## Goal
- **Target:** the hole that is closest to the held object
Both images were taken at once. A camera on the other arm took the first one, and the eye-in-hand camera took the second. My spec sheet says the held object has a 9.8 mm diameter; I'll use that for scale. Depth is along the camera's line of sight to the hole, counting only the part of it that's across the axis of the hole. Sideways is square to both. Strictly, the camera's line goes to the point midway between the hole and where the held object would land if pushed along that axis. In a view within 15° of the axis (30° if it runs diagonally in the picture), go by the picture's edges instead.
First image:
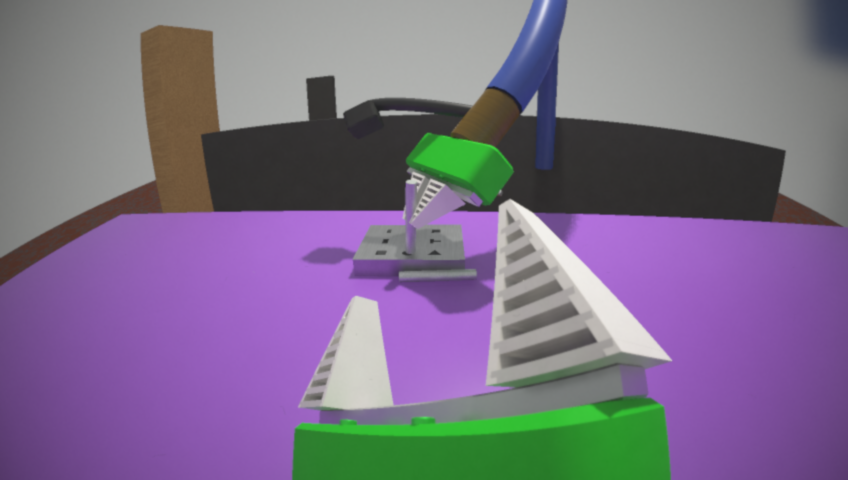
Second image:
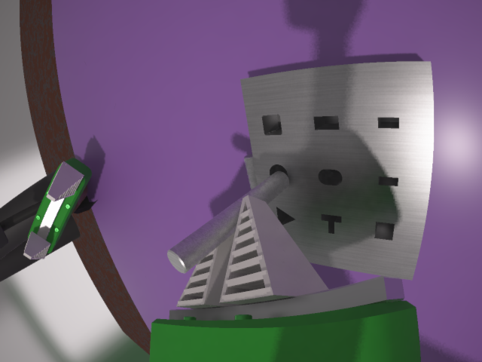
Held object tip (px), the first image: (410, 251)
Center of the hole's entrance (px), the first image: (407, 253)
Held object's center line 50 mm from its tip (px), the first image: (411, 202)
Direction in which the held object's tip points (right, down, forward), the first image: [-0.03, 0.88, 0.47]
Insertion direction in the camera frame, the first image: [0.03, 0.92, 0.38]
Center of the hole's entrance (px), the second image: (278, 174)
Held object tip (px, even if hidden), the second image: (281, 179)
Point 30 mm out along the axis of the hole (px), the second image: (246, 198)
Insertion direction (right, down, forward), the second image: [0.55, -0.37, 0.74]
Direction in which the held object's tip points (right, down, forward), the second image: [0.61, -0.42, 0.67]
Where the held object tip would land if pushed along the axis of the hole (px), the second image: (281, 179)
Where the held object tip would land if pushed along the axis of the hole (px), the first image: (410, 252)
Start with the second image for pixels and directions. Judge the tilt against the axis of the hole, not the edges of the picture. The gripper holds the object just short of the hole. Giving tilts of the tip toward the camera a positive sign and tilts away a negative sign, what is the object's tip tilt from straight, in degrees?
+6°
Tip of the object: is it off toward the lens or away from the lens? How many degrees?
Toward the lens, 6°
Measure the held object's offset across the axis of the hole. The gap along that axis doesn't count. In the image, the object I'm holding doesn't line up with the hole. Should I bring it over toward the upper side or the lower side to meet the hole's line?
upper
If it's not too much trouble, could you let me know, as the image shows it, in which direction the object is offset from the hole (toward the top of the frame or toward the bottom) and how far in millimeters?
Toward the bottom of the frame, 3.1 mm
